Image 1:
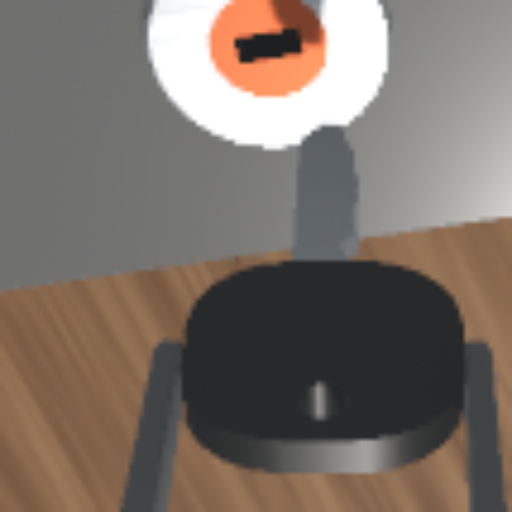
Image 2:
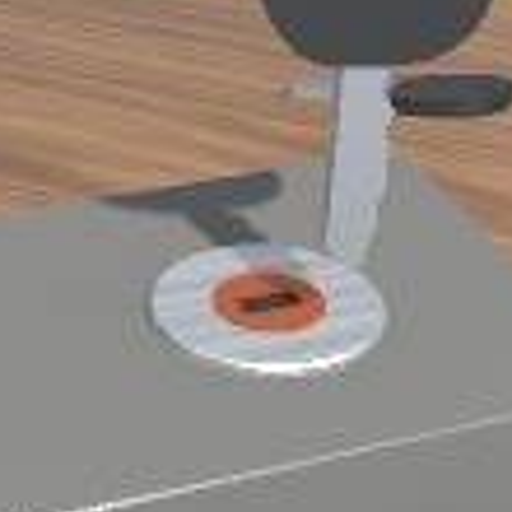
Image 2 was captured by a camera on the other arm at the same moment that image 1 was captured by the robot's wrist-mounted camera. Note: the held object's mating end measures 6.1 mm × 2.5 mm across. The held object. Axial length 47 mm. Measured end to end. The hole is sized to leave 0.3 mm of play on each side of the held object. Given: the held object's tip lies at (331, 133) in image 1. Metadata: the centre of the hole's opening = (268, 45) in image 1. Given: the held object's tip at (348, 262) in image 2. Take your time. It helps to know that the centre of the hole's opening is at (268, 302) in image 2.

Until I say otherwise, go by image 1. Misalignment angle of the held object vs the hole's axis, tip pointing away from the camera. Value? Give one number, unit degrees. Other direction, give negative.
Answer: 0
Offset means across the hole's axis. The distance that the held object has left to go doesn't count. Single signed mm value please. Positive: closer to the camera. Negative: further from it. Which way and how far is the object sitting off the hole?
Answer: -4.8
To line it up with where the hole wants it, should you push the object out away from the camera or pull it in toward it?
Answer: Pull in
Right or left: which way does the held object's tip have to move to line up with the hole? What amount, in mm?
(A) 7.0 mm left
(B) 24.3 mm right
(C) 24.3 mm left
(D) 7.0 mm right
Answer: A
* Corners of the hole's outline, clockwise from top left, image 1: (232, 37), (297, 27), (304, 53), (239, 63)
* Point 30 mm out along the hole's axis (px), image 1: (248, 220)
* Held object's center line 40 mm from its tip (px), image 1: (322, 401)
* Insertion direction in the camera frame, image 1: [0.02, -0.61, 0.79]
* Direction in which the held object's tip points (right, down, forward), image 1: [0.00, -0.60, 0.80]
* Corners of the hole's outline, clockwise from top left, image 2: (233, 300), (291, 289), (303, 304), (246, 315)
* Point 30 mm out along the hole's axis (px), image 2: (288, 46)
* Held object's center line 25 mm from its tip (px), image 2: (371, 43)
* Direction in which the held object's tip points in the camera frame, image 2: [-0.13, 0.85, 0.50]
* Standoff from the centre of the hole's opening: 7.6 mm
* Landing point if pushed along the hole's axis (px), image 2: (342, 324)
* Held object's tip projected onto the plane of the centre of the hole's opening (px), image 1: (334, 93)
